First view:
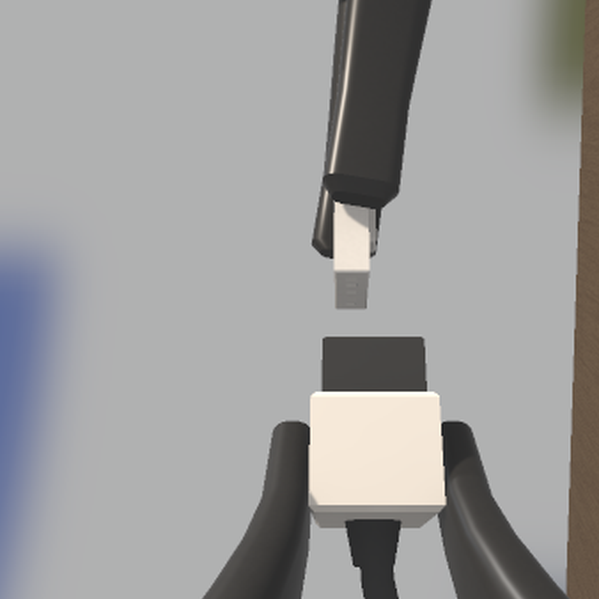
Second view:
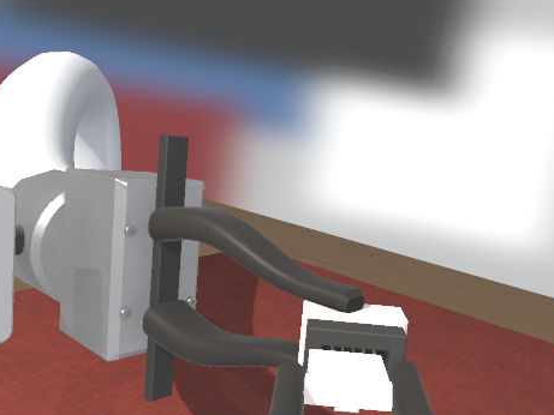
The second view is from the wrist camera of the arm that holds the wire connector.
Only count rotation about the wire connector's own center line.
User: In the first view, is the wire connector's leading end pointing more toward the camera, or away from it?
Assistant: Toward
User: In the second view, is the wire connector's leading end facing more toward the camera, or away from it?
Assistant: Away
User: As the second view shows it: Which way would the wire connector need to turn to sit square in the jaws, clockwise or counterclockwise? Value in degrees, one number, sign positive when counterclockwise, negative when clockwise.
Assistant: 6.0
